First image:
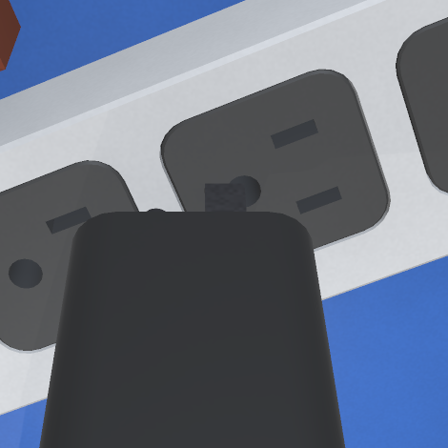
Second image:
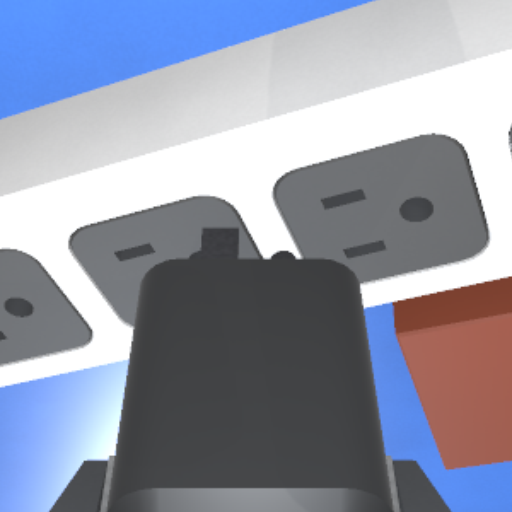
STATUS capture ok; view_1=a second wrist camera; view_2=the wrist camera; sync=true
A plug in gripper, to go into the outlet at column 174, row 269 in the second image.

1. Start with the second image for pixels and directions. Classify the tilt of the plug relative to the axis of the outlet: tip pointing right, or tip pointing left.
left

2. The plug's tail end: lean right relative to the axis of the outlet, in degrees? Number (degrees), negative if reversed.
2

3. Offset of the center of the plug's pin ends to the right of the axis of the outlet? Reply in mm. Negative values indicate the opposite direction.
13.4

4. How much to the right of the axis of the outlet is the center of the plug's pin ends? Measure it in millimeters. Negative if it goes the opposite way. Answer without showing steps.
13.4

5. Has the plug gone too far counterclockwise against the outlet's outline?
No

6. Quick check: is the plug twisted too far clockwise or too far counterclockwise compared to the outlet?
clockwise

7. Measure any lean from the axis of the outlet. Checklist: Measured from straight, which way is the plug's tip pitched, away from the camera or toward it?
The tip is pitched 9° away from the camera.

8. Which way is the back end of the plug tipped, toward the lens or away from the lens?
Toward the lens

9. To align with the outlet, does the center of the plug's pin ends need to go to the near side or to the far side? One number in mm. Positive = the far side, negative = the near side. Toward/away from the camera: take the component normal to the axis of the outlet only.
7.1

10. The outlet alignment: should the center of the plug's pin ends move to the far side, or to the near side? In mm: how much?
far side, 7.1 mm
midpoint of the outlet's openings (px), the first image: [277, 179]
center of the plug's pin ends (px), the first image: [192, 218]
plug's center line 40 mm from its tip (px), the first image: [192, 394]
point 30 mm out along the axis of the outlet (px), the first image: [304, 269]
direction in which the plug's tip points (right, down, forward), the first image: [0.00, -0.61, 0.79]
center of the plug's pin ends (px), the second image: [250, 259]
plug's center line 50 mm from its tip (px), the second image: [250, 482]
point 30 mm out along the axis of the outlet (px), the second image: [155, 402]
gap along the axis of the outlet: 2.4 mm
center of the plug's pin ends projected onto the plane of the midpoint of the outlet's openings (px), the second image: [250, 250]
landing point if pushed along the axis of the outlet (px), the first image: [191, 211]

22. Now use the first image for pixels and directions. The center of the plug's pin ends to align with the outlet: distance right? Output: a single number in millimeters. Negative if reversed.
14.8

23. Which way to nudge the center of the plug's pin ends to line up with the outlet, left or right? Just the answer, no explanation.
right
